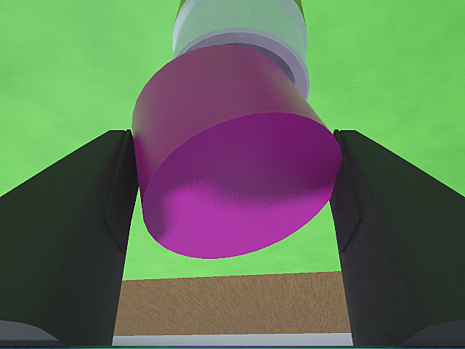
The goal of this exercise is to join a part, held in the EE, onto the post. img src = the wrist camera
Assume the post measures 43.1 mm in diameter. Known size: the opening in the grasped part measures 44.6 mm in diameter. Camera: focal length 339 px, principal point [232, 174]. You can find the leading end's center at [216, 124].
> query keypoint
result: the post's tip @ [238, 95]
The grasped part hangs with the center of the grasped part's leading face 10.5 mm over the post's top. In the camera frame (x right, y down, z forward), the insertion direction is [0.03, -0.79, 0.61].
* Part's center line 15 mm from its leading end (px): [230, 157]
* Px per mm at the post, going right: 3.3
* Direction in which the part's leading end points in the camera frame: [-0.28, -0.68, 0.68]
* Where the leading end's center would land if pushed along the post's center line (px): [218, 100]
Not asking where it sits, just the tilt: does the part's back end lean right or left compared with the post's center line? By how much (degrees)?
Right, 17°
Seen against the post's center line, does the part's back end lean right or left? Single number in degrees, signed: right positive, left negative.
+17
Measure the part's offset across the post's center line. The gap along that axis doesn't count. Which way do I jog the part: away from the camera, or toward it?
toward
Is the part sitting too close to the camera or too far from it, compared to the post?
Too far
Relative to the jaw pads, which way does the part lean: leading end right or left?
Left
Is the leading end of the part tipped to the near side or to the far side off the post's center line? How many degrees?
Far side, 8°
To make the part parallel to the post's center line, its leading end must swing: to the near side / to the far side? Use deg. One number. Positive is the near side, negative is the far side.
+8
